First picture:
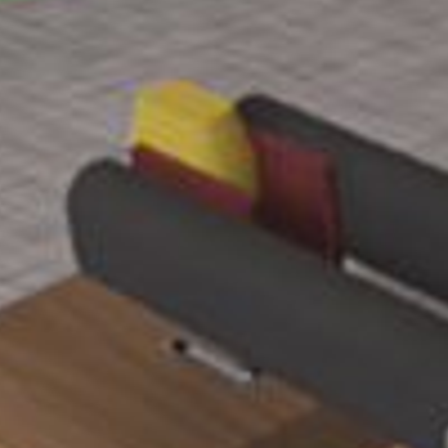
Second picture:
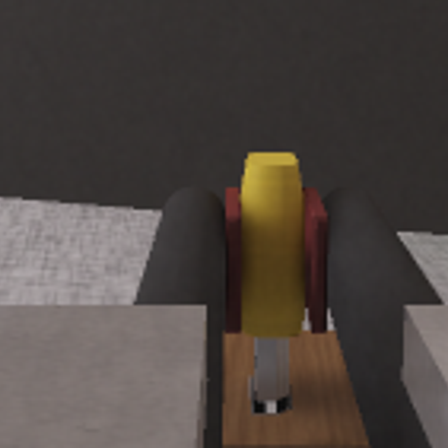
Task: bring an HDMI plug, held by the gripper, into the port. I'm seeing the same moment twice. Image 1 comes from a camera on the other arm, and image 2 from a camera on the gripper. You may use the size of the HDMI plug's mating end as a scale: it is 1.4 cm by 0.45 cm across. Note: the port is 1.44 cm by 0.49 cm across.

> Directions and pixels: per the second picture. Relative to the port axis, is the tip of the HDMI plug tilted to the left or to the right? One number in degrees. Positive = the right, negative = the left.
0
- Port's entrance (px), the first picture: (219, 357)
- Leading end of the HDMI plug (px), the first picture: (218, 345)
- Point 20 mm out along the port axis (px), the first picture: (198, 204)
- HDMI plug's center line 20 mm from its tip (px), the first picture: (196, 192)
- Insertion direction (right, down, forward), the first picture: [0.05, 0.90, 0.43]
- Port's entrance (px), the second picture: (270, 394)
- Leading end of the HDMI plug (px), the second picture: (270, 384)
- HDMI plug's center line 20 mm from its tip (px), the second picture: (271, 243)
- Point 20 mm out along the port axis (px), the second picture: (271, 254)
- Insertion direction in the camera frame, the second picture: [0.00, 0.98, 0.22]
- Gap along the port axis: 1.6 mm
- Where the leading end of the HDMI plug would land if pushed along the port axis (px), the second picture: (270, 395)
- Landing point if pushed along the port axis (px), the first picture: (220, 357)
